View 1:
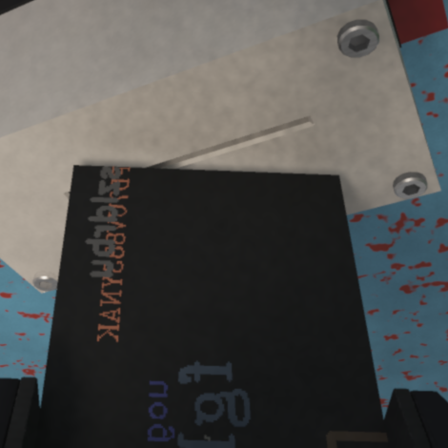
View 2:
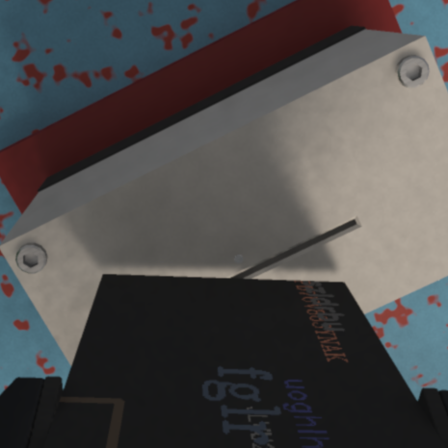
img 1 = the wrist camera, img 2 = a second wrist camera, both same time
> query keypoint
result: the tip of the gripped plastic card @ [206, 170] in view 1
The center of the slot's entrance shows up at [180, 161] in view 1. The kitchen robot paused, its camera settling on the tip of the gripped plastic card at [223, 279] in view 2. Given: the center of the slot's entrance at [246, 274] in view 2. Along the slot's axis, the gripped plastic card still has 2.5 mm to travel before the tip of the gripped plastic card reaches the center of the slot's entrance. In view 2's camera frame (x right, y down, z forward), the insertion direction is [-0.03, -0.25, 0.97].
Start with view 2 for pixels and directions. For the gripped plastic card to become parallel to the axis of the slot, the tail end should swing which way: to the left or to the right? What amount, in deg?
right, 1°
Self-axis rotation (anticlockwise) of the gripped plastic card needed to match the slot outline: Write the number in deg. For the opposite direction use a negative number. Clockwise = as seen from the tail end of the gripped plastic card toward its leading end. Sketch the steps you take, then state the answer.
Across its leading end, its midline runs from [109, 275] to [338, 283]
Matched to the slot, that would run from [122, 327] to [328, 230]
So it's rolled about 29° clockwise
Answer: 29
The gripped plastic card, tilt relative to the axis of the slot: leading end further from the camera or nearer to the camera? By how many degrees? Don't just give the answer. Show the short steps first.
If it were straight, the gripped plastic card would be seen about 22° from end-on
It's seen about 21° from end-on
Its tail end leans 22 - 21 = 1° nearer to the camera, so its leading end points further from the camera
Answer: further, 1°
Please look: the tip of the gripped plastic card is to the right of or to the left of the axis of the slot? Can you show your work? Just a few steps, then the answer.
Leading end at [223, 279], slot at [246, 274]
Gap along the axis ≈ 2.5 mm
Pushed straight in, it lands at [223, 275]
Its miss has a component of 23.2 px to the left
Scale that way ≈ 4.41 px/mm
Offset = 23.2 / 4.41 = 5.3 mm
Answer: left
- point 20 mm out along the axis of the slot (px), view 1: [178, 240]
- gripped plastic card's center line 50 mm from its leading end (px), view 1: [212, 411]
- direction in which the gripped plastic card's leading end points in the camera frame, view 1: [0.01, -0.78, 0.63]
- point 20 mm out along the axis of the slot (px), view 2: [256, 311]
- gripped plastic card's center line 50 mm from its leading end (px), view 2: [240, 395]
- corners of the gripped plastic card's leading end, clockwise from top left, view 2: [109, 273], [338, 281], [337, 285], [109, 277]
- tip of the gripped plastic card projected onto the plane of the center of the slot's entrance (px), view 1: [206, 161]
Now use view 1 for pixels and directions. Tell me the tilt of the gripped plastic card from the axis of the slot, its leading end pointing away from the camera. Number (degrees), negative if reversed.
-1
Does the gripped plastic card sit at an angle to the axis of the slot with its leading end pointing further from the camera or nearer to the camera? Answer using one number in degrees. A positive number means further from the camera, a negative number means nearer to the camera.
-1
